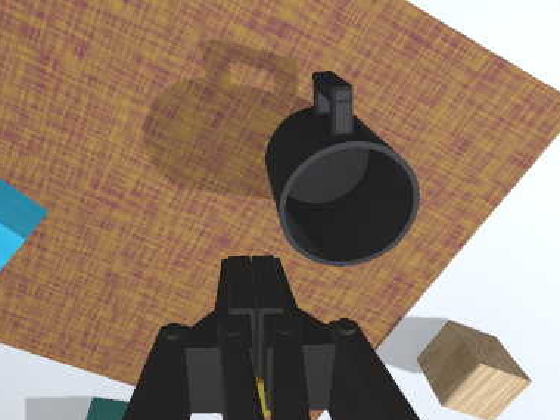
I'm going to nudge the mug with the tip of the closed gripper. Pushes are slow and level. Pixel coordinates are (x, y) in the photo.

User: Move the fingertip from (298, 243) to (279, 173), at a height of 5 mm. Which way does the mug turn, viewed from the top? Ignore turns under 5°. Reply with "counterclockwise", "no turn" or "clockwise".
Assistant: clockwise
